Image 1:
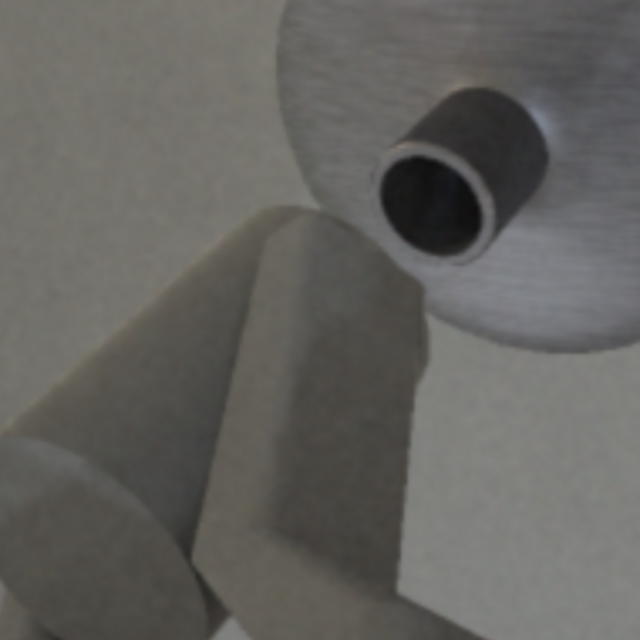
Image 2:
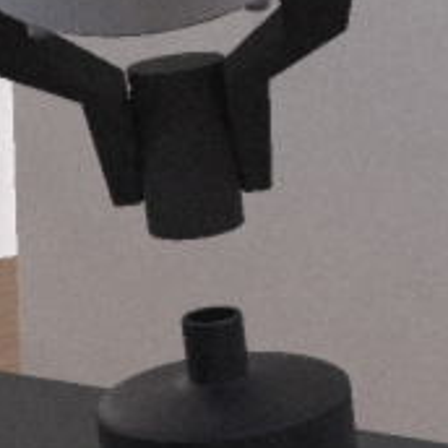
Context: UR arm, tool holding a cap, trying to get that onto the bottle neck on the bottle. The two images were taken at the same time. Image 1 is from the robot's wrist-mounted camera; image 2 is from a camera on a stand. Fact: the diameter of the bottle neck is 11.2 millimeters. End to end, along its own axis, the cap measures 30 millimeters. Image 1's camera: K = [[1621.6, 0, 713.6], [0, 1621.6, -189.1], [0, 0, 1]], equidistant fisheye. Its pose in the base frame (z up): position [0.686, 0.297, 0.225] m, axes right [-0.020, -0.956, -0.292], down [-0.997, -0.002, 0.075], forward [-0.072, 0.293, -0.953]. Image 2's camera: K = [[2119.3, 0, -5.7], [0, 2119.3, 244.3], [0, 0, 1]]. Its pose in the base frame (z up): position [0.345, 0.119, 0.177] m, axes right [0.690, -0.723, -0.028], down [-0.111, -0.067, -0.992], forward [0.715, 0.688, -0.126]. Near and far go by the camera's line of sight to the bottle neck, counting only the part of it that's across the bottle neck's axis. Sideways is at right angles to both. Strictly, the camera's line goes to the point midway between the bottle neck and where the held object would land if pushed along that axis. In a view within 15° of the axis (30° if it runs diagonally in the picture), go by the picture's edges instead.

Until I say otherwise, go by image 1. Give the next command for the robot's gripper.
Move the cap 0.6 mm towards the camera. Then guide it straight on.

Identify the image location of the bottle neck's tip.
(430, 206)

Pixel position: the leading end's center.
(322, 310)

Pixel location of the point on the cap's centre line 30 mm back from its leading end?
(82, 557)

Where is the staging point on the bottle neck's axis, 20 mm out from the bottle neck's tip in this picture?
(308, 334)

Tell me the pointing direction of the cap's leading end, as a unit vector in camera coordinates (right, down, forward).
[0.28, -0.25, 0.93]

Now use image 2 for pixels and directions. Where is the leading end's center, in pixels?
(196, 226)

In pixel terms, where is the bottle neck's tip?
(211, 315)

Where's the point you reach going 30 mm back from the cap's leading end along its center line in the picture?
(175, 64)

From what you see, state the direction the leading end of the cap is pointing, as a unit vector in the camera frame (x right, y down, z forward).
[0.15, 0.96, 0.25]

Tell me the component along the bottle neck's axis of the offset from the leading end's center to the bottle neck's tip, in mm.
16.7 mm

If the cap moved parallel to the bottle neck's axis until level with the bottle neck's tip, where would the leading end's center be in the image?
(208, 314)

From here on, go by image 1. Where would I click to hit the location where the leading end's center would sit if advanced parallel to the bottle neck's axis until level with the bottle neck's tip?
(422, 206)
